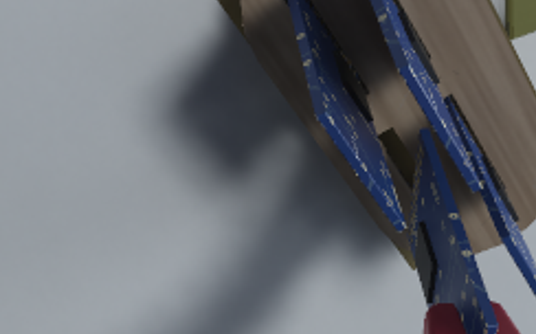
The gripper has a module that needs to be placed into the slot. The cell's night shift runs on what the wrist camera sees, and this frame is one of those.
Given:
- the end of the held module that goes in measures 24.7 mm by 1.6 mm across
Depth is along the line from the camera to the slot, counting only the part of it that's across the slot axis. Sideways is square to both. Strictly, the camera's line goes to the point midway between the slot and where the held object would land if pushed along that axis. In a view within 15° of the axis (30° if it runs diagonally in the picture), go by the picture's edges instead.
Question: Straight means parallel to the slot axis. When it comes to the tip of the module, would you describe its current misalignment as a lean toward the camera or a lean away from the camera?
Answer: Toward
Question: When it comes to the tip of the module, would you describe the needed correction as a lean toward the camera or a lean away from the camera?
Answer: Away
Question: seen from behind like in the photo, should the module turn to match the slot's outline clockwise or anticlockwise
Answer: anticlockwise
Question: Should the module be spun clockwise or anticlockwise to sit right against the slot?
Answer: anticlockwise
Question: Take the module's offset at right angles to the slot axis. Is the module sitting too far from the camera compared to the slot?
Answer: No
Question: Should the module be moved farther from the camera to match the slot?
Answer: Yes
